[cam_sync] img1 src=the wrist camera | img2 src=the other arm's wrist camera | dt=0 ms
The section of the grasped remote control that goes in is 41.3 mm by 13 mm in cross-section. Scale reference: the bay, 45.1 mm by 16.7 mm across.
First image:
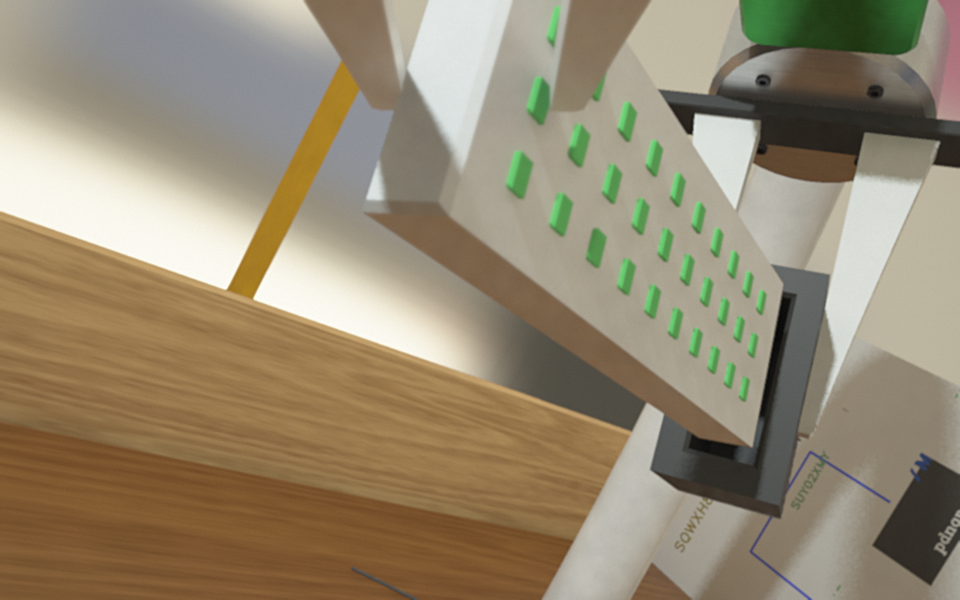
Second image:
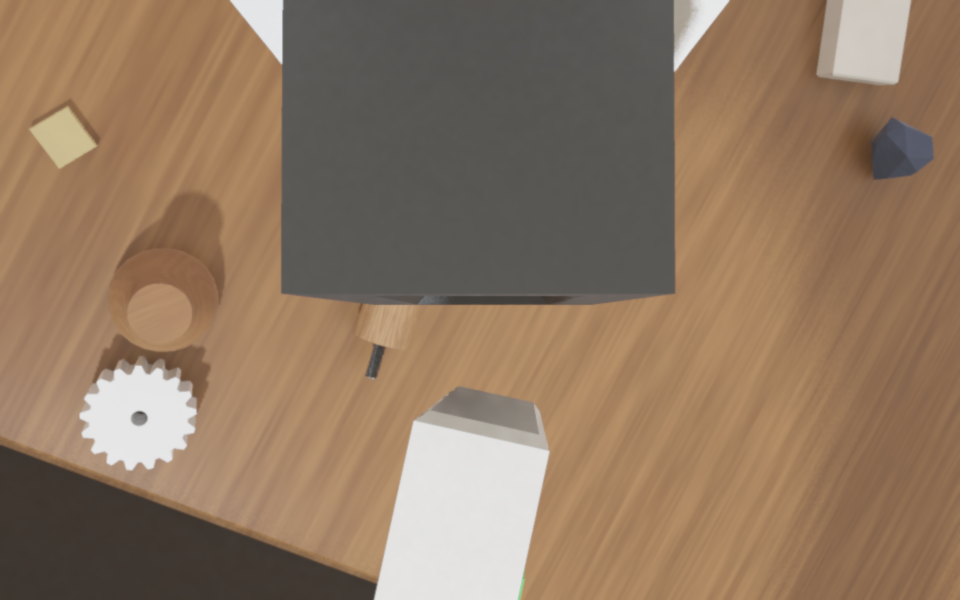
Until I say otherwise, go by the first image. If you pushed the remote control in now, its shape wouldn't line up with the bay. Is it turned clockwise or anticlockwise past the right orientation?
It's turned anticlockwise past it.
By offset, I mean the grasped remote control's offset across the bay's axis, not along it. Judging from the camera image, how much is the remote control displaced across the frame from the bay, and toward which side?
1 mm toward the right
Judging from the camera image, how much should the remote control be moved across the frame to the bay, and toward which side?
1 mm toward the left
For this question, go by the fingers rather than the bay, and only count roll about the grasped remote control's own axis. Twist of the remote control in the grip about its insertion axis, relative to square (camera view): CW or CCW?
CW
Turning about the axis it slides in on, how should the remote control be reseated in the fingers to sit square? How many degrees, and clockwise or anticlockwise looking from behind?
17 degrees anticlockwise
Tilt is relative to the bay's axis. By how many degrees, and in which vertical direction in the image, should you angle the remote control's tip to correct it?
4° up
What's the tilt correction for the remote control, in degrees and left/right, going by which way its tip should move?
12° left
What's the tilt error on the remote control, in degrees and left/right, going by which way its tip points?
12° right
